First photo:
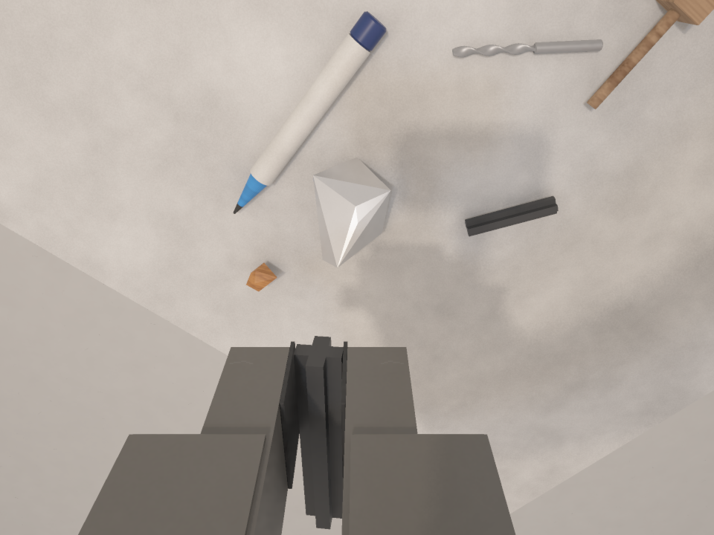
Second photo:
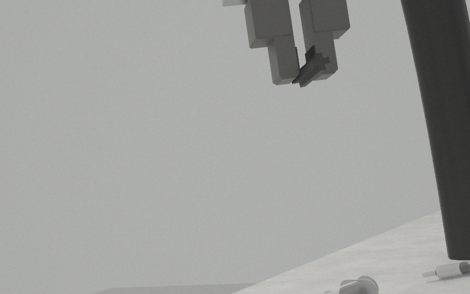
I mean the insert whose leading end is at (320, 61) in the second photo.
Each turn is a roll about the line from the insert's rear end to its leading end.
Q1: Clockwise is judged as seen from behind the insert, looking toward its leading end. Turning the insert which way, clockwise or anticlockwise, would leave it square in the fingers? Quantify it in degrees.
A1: 6° anticlockwise
